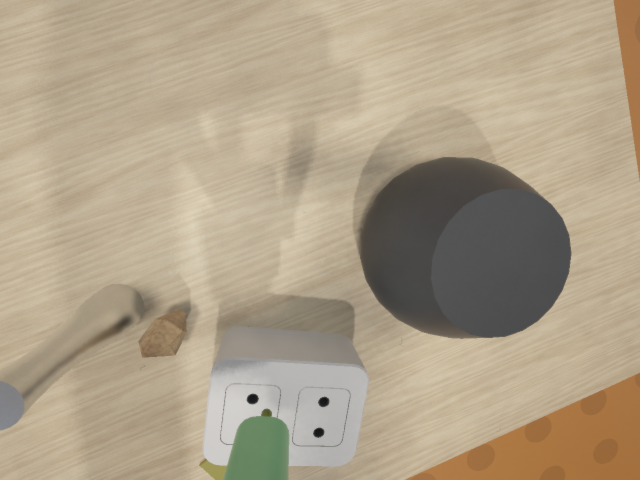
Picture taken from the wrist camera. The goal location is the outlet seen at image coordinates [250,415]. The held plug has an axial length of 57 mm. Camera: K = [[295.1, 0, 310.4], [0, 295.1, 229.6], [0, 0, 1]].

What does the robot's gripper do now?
Swing the held plug's rear end 5° to the right and 6° away from the viewer, pivoting on its tip. Roll it 4° clockwise, as seen from its rear end. Shift the held plug 7.5 mm to the left and 20.1 mm away from the viewer. Then slide it straight in.
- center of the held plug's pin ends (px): [265, 435]
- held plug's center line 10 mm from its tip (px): [262, 454]
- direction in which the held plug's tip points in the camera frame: [-0.05, -0.04, 1.00]
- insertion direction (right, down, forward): [-0.13, -0.14, 0.98]
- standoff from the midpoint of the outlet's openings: 35.1 mm
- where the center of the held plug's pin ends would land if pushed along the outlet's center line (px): [267, 380]
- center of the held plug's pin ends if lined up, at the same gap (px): [244, 478]
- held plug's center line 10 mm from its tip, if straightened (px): [264, 456]
